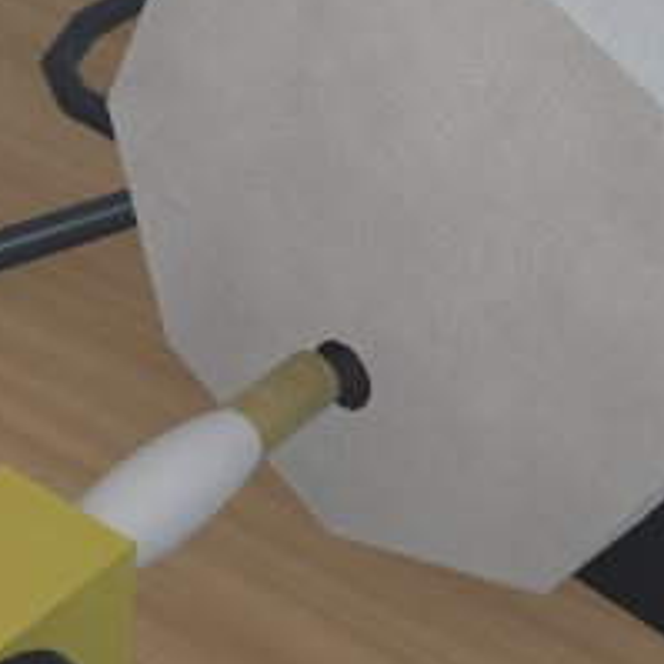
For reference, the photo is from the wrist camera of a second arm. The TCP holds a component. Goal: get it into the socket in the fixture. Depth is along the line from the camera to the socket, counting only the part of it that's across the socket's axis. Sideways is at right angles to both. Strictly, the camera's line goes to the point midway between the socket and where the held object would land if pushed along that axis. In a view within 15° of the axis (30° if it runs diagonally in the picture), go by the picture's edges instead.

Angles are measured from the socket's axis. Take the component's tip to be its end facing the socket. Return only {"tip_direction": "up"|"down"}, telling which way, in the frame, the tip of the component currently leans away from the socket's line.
{"tip_direction": "up"}
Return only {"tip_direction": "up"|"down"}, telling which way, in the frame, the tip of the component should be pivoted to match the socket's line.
{"tip_direction": "down"}
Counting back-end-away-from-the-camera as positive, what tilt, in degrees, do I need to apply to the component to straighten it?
5.7 degrees
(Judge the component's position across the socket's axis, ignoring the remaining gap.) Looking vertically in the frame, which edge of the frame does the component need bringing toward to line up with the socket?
The bottom edge
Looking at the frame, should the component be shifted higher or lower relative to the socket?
Lower
